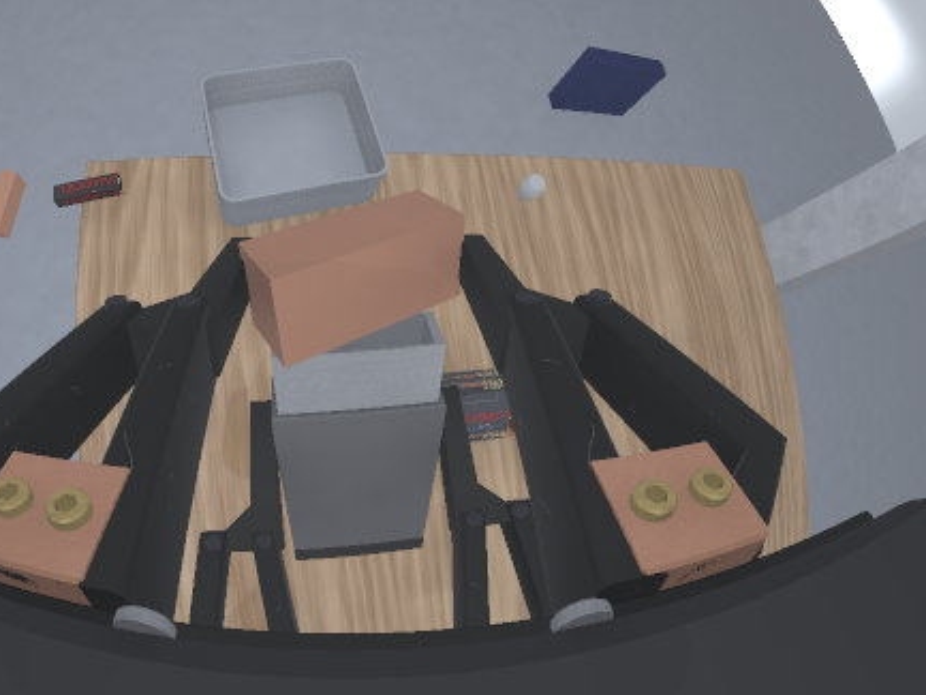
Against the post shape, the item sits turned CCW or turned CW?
CCW
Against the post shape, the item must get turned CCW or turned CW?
CW
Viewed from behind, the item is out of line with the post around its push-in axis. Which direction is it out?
Counterclockwise
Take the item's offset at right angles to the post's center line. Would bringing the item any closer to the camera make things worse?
Yes
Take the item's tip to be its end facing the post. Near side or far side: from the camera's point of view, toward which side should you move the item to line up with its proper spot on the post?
Far side
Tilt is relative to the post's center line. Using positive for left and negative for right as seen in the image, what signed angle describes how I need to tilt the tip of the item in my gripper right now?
3°
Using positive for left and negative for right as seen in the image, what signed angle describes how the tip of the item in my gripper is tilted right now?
-3°
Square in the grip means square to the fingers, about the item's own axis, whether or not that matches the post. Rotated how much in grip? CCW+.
+31°
